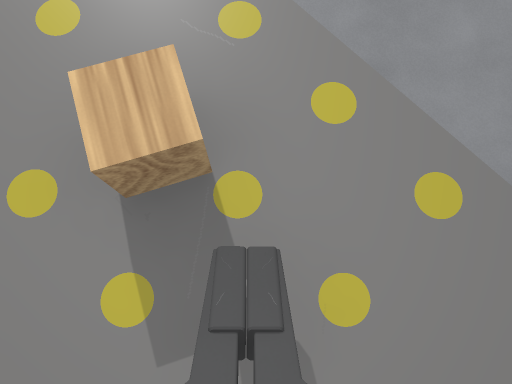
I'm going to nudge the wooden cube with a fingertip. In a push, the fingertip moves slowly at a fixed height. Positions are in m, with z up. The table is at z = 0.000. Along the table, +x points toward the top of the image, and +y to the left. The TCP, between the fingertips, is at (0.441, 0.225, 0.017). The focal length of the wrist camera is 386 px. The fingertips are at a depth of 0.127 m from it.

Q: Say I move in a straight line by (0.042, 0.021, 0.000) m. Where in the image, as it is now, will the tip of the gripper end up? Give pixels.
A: (187, 141)

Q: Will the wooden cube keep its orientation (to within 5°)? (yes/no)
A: no
